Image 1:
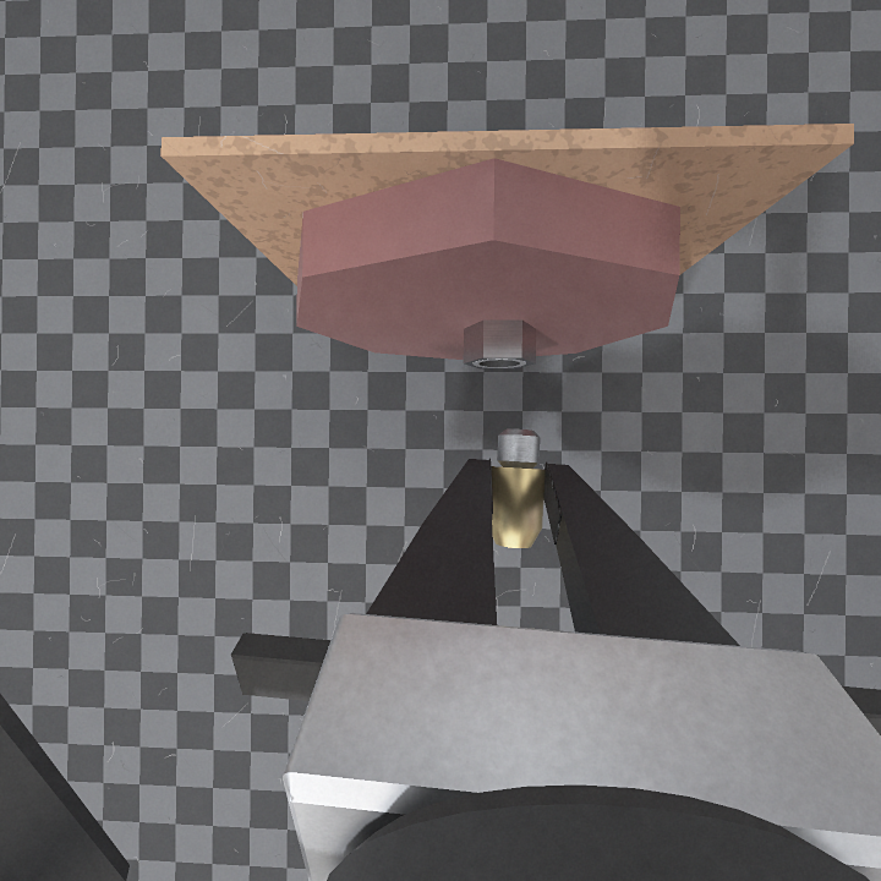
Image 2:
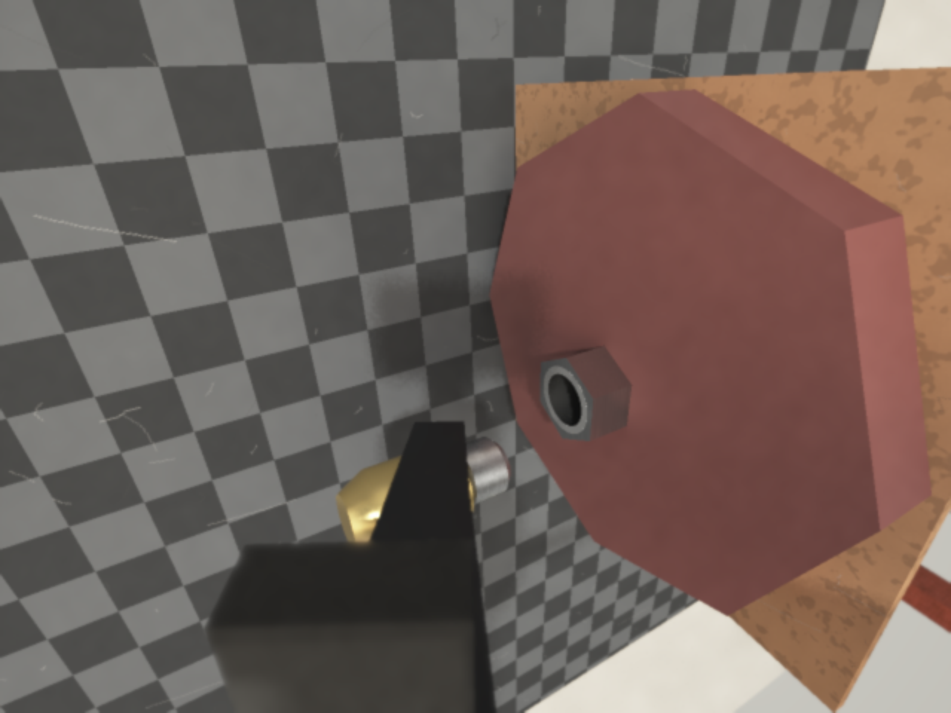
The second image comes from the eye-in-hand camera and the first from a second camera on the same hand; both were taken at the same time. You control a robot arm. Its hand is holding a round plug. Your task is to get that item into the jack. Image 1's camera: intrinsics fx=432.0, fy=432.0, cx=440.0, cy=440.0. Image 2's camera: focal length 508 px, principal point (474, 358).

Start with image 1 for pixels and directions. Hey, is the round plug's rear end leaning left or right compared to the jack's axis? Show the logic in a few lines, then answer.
Tip at (519, 430)
30 mm back along its center line: (515, 511)
If it were straight, that would be at (518, 510)
The difference has a component of 3.6 px left
At about 2.74 px/mm, that's 3.6 / 2.74 = 1.3 mm
Its rear end leans asin(1.3 / 30) = 2° that way, so its tip points right
Final answer: Left
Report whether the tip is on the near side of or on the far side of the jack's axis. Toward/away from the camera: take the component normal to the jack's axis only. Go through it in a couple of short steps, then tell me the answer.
Image 1: tip at (519, 430), jack at (499, 363)
Image 2: tip at (499, 461), jack at (564, 400)
Let g be the gap along the axis, d the offset away from image 1's camera, and s the offset to the right in image 1
s ≈ 7.8 mm
In image 1 it looks 24.6 mm out along the axis: 0.98 g + 0.18 d = 24.6
In image 2 it looks 9.5 mm across the axis (down is positive): -0.55 d + 0.84 s = 9.5
Solving: g = 26.1 mm, d = -5.4 mm
Final answer: Near side
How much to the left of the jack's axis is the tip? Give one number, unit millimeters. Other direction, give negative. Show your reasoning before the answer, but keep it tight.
Tip at (519, 430), jack at (499, 363)
Gap along the axis ≈ 26.0 mm
Pushed straight in, it lands at (520, 360)
Its miss has a component of 20.8 px right
Scale that way ≈ 2.66 px/mm
Offset = 20.8 / 2.66 = 7.8 mm
Final answer: -7.8
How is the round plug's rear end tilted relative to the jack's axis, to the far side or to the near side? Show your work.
If it were straight, the round plug would be seen about 88° from end-on
It's seen about 85° from end-on
Its rear end leans 88 - 85 = 3° to the near side, so its tip points to the far side
Final answer: Near side
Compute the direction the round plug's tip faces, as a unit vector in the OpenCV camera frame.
[0.06, -1.00, 0.05]
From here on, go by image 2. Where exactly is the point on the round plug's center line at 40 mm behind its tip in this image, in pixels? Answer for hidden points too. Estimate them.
(354, 518)
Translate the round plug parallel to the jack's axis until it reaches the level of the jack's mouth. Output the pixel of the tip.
(576, 431)
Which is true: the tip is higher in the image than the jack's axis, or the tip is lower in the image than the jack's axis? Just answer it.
Lower
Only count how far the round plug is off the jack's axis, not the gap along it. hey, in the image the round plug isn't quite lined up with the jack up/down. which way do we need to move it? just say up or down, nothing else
up
